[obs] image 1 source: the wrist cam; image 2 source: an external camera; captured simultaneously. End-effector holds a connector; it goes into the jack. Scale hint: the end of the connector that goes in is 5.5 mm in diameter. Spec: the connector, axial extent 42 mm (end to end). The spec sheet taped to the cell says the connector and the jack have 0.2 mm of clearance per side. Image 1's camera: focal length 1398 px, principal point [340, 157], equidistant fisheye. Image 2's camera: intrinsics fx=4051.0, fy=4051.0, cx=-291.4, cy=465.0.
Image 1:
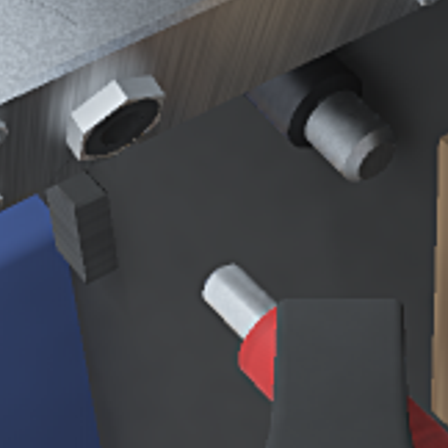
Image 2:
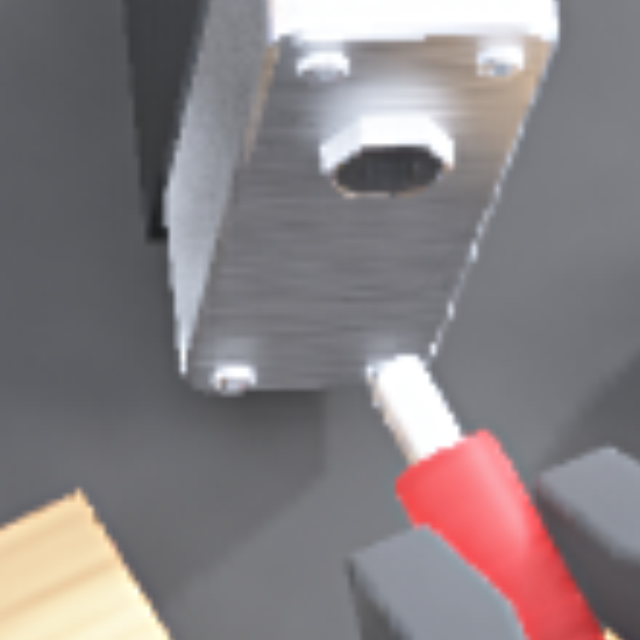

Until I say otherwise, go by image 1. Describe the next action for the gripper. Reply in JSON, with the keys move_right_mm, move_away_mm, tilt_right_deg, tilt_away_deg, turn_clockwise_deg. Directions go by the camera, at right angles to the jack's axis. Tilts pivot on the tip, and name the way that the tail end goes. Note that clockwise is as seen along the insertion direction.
{"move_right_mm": 0.7, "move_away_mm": -2.0, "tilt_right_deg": -8, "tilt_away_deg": 20, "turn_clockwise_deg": 0}
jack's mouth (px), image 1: [121, 128]
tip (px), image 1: [219, 280]
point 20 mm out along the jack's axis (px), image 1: [214, 262]
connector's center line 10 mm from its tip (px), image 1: [271, 332]
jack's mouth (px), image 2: [388, 170]
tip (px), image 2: [390, 368]
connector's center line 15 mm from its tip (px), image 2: [463, 499]
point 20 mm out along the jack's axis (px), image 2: [410, 353]
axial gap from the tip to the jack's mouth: 21.4 mm
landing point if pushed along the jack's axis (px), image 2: [366, 171]
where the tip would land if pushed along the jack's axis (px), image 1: [120, 136]
